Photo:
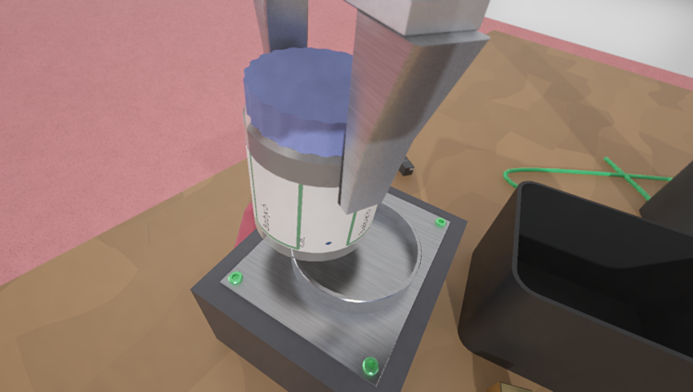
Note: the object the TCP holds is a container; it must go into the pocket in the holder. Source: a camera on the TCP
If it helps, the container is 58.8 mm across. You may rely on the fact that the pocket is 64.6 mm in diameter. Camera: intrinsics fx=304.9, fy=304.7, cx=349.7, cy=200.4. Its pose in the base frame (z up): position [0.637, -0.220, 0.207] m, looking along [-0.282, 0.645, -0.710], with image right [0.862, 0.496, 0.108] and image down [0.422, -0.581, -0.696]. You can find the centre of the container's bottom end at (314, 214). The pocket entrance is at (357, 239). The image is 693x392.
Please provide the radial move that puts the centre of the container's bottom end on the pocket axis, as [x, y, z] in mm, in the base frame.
[23.9, 5.4, 0.0]
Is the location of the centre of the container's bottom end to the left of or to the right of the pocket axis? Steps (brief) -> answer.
Lower end at (314, 214), pocket at (357, 239)
Gap along the axis ≈ 9.4 mm
Pushed straight in, it lands at (313, 226)
Its miss has a component of 44.8 px to the left
Scale that way ≈ 1.89 px/mm
Offset = 44.8 / 1.89 = 23.7 mm
=> left
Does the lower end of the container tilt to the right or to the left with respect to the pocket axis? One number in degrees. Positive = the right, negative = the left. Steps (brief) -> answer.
Lower end at (314, 214)
50 mm back along its center line: (322, 132)
If it were straight, that would be at (317, 131)
The difference has a component of 5.3 px to the right
At about 2.52 px/mm, that's 5.3 / 2.52 = 2.1 mm
Its rear end leans asin(2.1 / 50) = 2° that way, so its lower end points to the left
=> -2
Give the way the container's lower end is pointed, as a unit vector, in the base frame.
[-0.04, -0.02, -1.00]
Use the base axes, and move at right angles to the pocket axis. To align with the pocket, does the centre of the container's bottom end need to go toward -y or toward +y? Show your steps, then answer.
Move to the right ≈ 23.7 mm, along [0.89, 0.45, 0.00]
Move further from the camera ≈ -5.9 mm, along [-0.45, 0.89, 0.00]
y: 23.7 × 0.45 + -5.9 × 0.89 = 5.4 mm
=> +y
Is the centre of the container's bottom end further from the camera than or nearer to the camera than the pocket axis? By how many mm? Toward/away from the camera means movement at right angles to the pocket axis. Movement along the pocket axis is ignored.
further, 5.9 mm
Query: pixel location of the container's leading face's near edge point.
(305, 259)
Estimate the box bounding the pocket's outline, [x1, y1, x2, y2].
[295, 196, 417, 297]
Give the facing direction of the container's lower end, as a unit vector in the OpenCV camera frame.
[-0.15, 0.69, 0.71]
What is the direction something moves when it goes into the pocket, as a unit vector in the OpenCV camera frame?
[-0.11, 0.70, 0.71]
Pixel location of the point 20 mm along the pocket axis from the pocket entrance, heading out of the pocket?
(362, 214)
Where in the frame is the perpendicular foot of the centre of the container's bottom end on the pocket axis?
(359, 228)
